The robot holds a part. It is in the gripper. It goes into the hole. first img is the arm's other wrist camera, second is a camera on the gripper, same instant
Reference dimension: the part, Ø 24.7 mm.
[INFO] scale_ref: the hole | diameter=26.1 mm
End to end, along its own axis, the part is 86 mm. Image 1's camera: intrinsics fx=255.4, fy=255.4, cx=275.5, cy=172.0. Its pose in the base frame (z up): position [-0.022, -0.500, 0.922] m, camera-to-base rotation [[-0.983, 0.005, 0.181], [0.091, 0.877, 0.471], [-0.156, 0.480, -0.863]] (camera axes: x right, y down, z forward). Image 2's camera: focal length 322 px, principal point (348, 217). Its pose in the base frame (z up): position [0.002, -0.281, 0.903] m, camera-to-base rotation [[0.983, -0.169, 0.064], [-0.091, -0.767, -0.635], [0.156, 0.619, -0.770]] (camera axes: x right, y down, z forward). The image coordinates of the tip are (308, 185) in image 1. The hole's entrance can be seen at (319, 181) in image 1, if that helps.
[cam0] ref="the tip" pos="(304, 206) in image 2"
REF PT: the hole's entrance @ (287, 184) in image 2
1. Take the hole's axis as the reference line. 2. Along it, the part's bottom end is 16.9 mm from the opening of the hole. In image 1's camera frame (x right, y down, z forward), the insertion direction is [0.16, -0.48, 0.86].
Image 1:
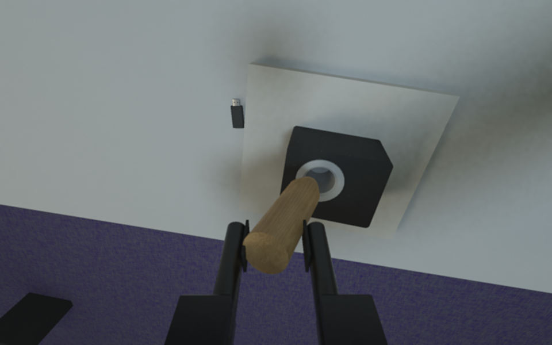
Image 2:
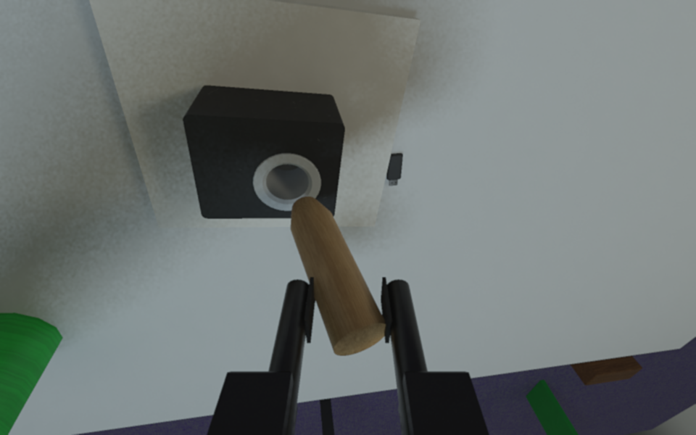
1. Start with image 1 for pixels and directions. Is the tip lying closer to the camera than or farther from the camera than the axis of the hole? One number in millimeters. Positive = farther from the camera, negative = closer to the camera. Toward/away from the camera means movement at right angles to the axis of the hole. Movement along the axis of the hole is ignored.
-5.9
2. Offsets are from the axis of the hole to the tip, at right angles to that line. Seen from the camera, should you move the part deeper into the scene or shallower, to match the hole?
Deeper
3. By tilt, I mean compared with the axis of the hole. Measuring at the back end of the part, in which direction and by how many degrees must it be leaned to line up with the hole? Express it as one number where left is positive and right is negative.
-12°
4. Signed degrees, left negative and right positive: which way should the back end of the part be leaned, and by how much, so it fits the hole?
+12°
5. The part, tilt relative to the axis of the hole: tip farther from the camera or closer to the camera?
farther
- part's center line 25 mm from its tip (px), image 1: (299, 199)
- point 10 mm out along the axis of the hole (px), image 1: (319, 188)
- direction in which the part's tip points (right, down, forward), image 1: [0.36, -0.35, 0.86]
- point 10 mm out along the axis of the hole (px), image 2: (287, 193)
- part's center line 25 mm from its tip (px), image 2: (317, 236)
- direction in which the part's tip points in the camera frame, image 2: [-0.36, -0.67, 0.65]
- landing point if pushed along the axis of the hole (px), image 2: (303, 190)
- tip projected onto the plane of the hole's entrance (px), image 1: (309, 175)
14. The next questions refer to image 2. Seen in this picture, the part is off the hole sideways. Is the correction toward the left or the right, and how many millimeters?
Toward the left, 9.4 mm
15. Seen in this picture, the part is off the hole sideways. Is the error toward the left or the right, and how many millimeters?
Toward the right, 9.4 mm
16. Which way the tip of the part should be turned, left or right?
It should be turned to the right.
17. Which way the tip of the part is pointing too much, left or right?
It points too much to the left.
